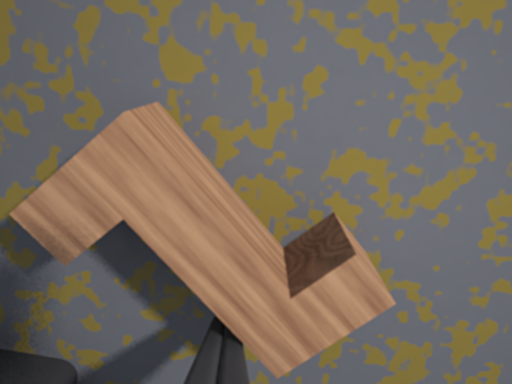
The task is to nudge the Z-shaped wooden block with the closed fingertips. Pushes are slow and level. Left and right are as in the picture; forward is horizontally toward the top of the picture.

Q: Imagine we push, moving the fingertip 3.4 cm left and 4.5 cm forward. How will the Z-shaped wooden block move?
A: It slides, and turns clockwise by about 15° (seen from above).

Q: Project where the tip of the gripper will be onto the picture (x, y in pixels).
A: (87, 169)

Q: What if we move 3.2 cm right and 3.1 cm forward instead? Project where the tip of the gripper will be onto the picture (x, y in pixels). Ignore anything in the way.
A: (344, 219)

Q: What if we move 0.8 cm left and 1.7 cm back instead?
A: (201, 366)
